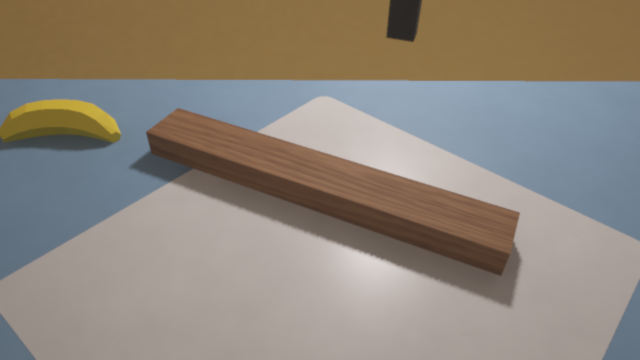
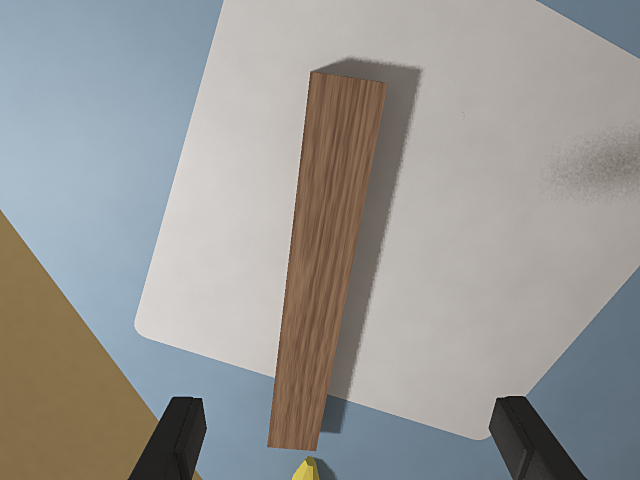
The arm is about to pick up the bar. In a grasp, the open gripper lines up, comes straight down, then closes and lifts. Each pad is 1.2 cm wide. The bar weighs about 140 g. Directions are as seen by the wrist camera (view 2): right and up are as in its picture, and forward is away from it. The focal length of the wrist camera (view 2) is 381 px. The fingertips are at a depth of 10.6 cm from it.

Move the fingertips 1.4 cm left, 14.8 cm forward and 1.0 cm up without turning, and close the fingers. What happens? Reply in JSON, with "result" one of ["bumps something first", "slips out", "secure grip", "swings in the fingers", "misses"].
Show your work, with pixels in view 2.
Open fingertips: [250, 296] and [370, 296]
Their height above the table: 1.4 cm
Way in: clear.
The fingers overlap it by 0.7 cm from their tips.
Width at the pads: 4.0 cm
Once gripped, the pads press on it about 5° from head-on.
Weight: about 140 g
Center of mass: [313, 296], 0.2 cm horizontally from the middle of where it's gripped
The pads can hold that.
Answer: {"result": "secure grip"}
